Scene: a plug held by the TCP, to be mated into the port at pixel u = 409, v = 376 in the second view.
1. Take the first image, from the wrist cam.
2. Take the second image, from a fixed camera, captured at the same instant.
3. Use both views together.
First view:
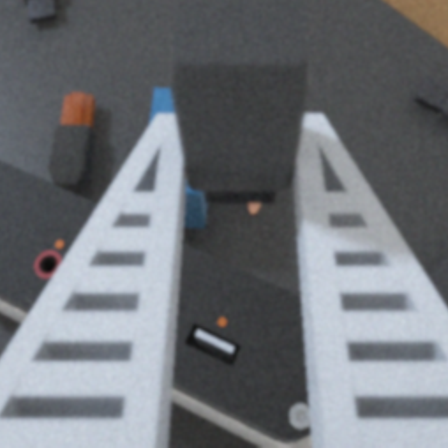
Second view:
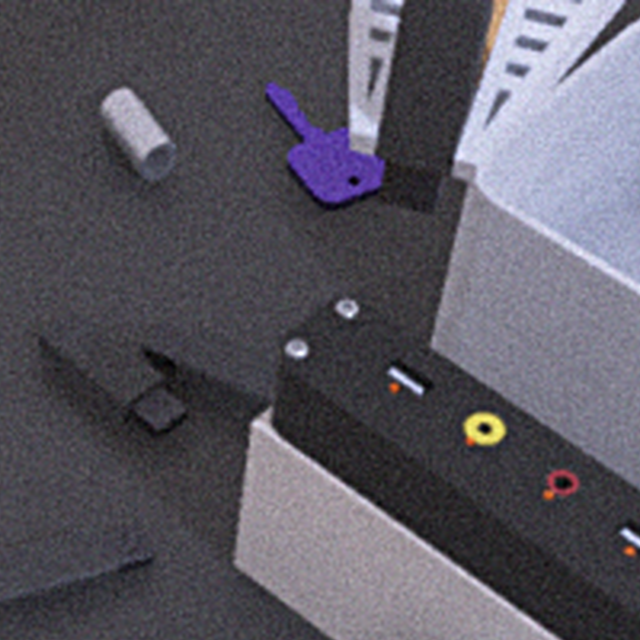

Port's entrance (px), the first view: [212, 344]
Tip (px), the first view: [239, 191]
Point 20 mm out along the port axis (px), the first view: [209, 329]
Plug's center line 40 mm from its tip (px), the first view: [239, 75]
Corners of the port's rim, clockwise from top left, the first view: [193, 322], [241, 345], [232, 367], [184, 343]
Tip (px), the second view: [408, 201]
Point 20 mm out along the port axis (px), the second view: [423, 312]
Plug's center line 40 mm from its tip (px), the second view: [443, 28]
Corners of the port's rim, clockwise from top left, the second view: [381, 368], [395, 356], [436, 384], [422, 396]
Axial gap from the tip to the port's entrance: 61.8 mm
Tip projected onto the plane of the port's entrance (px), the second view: [364, 414]
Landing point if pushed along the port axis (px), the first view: [239, 278]
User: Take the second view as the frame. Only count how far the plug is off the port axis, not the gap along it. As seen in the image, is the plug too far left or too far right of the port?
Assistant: Too far left
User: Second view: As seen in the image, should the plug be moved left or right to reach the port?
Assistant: Right
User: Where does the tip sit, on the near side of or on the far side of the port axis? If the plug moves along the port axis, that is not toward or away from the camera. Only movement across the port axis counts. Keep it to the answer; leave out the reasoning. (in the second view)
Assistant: Near side
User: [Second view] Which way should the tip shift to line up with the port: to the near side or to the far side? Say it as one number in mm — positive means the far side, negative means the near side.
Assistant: +14.0
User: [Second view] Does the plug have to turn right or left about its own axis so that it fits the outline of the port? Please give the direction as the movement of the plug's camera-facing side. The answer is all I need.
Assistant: Left
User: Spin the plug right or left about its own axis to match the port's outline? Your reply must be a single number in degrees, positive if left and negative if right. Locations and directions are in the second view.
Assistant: +24
